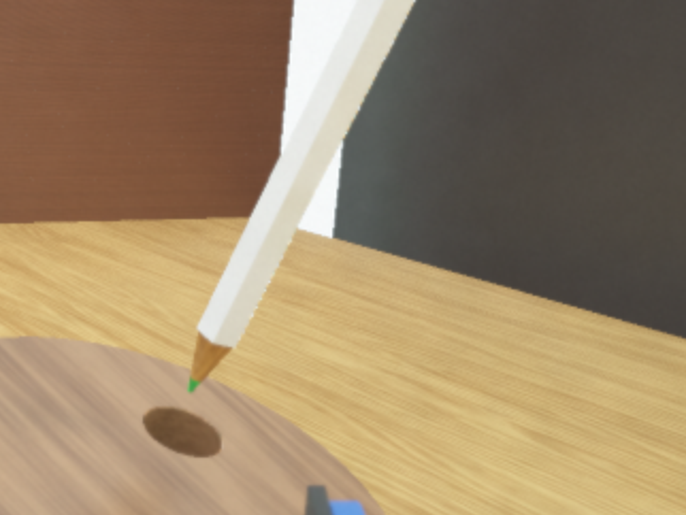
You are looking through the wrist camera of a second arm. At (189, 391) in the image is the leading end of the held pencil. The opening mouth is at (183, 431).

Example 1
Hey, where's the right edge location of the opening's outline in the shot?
(221, 446)
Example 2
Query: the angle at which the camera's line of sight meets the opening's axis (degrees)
60
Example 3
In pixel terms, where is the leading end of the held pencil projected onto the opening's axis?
(203, 382)
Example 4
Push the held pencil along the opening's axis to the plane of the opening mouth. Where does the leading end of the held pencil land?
(169, 440)
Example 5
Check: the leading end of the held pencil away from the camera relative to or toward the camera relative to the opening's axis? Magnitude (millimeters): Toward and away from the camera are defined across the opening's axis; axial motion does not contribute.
4.3 mm toward
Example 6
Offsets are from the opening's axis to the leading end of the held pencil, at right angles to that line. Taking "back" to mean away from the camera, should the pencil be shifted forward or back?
back
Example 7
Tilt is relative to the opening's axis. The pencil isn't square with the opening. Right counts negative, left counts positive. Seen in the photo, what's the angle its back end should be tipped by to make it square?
4°
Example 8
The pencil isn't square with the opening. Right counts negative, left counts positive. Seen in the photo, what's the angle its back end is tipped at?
-4°
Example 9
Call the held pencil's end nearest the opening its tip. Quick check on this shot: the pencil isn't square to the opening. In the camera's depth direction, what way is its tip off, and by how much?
Away from the camera, 2°
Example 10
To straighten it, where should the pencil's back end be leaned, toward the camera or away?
It should be leaned away from the camera.
